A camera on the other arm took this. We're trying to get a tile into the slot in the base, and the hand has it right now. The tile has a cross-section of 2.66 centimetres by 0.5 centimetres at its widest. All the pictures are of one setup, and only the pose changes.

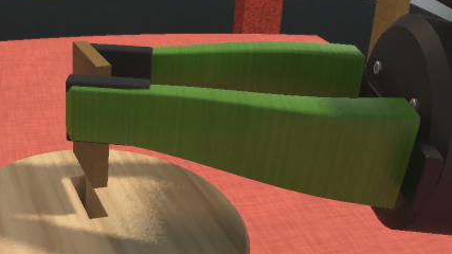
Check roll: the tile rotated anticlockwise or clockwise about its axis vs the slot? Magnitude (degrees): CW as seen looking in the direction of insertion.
0°
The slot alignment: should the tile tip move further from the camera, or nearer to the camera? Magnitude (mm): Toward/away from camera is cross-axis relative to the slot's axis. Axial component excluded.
0.7 mm nearer
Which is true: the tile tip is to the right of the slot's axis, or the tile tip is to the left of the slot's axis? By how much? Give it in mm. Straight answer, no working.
0.3 mm right
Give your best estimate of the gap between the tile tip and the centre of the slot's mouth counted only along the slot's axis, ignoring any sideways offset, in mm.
10.9

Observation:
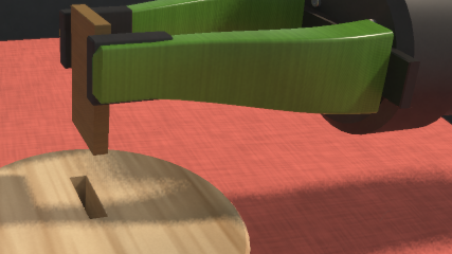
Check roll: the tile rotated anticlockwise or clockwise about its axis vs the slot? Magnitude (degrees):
0°
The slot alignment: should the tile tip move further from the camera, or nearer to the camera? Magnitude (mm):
0.0 mm
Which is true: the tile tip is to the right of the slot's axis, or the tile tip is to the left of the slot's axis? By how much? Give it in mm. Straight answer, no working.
0.0 mm
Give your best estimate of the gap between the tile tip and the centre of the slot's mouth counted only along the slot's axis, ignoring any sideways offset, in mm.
23.9

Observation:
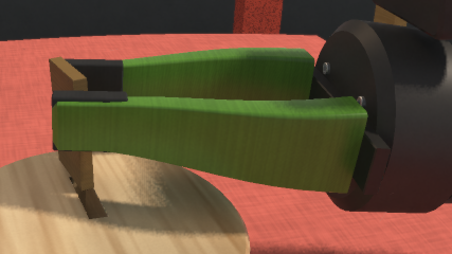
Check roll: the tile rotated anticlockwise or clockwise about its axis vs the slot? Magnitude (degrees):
5° anticlockwise
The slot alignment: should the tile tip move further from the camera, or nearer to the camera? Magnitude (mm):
14.5 mm nearer
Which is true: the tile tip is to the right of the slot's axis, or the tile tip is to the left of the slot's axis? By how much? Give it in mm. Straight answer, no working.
4.6 mm left
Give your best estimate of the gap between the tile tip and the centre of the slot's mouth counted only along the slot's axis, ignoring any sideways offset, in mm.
0.8

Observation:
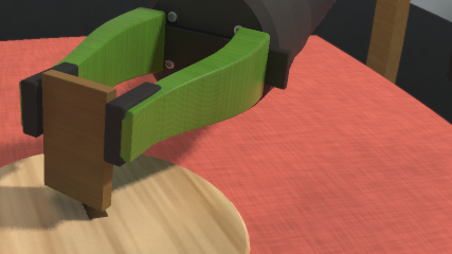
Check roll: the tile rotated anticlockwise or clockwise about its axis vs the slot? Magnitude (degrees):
35° anticlockwise
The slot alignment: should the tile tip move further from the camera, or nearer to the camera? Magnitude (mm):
5.3 mm further
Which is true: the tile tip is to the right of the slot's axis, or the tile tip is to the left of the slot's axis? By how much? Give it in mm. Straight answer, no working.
4.0 mm left
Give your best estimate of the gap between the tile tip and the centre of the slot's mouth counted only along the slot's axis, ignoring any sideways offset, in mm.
3.4

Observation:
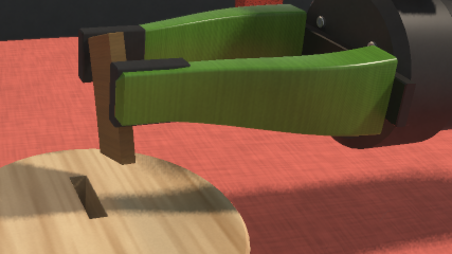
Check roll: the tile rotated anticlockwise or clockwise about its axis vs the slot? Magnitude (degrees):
1° clockwise
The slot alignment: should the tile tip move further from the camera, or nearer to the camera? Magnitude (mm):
2.0 mm nearer
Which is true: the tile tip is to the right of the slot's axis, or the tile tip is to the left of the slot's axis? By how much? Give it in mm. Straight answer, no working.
9.9 mm right
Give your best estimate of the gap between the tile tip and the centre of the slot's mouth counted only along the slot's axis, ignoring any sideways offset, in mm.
15.1

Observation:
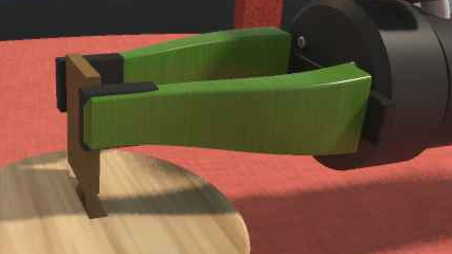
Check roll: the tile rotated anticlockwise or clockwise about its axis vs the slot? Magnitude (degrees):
1° clockwise
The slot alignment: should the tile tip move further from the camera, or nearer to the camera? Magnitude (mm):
4.9 mm nearer
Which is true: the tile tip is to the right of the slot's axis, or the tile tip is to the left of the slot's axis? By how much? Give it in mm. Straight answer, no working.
2.0 mm left
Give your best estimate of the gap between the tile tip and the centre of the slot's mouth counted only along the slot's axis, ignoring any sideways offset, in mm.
5.0

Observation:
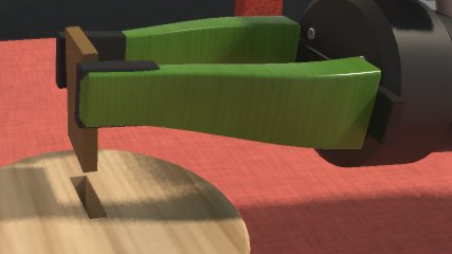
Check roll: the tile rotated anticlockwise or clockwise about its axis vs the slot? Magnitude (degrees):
3° clockwise
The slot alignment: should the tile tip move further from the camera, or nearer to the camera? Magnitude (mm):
6.2 mm nearer
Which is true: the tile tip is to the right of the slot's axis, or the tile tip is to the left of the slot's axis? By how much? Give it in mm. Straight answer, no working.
2.4 mm left
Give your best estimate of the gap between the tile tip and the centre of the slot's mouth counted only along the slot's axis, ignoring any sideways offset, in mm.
14.3
